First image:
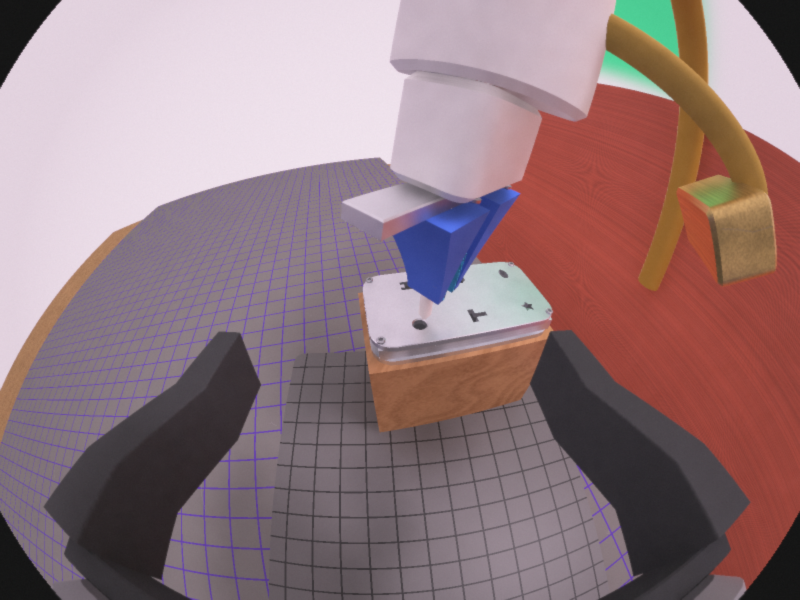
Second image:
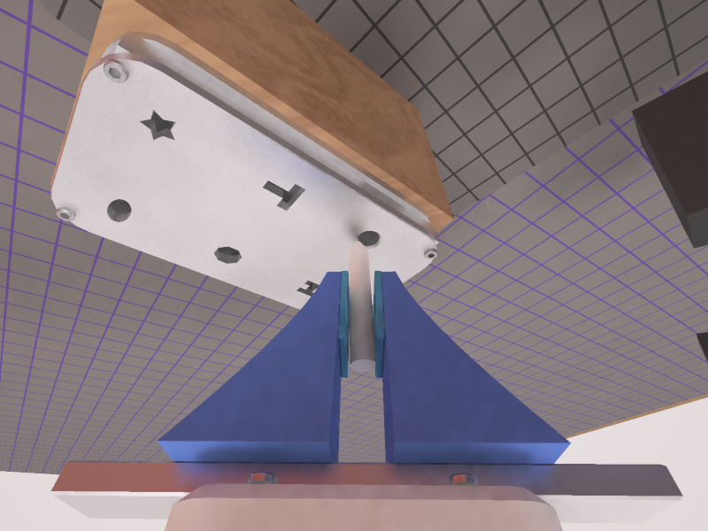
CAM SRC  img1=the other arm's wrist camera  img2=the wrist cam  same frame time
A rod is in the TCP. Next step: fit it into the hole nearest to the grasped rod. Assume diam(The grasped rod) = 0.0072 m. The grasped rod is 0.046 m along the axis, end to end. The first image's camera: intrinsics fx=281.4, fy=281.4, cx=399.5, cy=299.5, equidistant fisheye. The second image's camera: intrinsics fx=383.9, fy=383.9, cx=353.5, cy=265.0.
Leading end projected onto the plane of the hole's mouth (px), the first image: x=424, y=319
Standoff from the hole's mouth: 1.3 mm
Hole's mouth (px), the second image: x=368, y=240
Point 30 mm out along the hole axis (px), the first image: x=422, y=280
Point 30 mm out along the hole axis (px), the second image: x=377, y=312
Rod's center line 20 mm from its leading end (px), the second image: x=359, y=288
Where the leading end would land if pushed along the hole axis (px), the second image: x=357, y=241
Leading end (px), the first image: x=424, y=318
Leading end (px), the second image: x=357, y=243
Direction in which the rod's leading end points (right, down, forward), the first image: [-0.04, 0.76, 0.65]
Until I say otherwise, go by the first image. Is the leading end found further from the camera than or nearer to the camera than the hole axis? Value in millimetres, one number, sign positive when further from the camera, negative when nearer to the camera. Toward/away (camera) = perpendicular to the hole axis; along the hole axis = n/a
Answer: 3.6
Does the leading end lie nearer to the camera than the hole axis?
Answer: No
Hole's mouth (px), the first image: x=420, y=323
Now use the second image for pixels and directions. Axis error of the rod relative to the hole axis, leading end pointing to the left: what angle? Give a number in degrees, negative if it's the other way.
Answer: -2
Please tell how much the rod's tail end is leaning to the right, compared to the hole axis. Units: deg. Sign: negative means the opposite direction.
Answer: -2
